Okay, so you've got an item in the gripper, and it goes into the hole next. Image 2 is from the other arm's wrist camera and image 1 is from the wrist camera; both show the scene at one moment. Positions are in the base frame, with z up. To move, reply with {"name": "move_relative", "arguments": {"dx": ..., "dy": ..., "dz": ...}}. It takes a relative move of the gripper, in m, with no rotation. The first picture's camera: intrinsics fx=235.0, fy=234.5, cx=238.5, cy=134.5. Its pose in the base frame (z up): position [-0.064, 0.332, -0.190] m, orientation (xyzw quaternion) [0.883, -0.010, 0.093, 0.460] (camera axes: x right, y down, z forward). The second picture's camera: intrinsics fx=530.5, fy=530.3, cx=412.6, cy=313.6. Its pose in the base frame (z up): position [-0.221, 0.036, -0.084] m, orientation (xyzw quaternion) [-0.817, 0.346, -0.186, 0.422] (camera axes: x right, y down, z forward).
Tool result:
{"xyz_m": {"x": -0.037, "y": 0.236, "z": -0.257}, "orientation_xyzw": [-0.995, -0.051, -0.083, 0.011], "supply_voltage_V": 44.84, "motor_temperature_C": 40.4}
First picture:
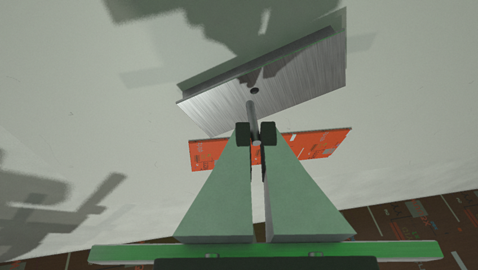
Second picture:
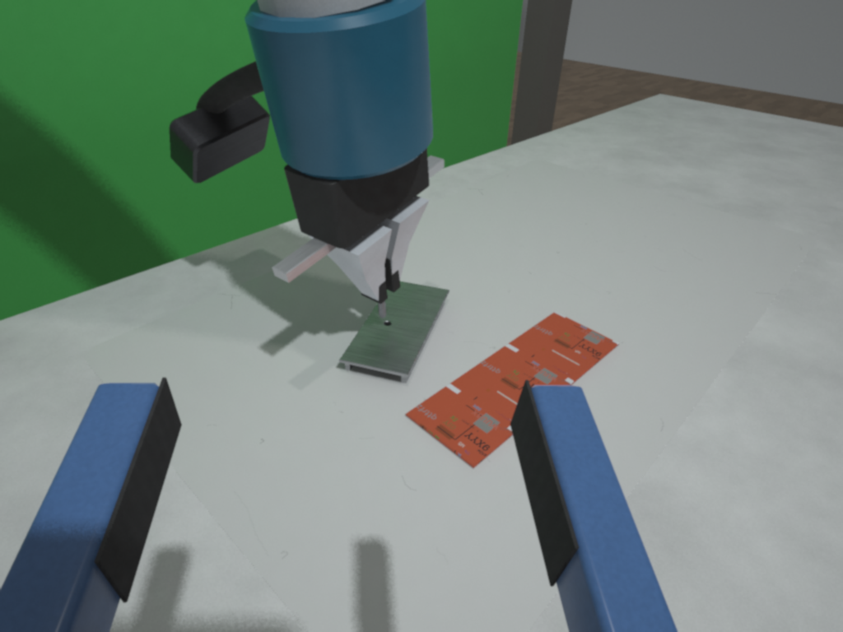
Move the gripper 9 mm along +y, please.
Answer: {"name": "move_relative", "arguments": {"dx": 0.000, "dy": 0.009, "dz": 0.000}}
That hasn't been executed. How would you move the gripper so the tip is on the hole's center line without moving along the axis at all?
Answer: {"name": "move_relative", "arguments": {"dx": 0.005, "dy": 0.000, "dz": 0.000}}
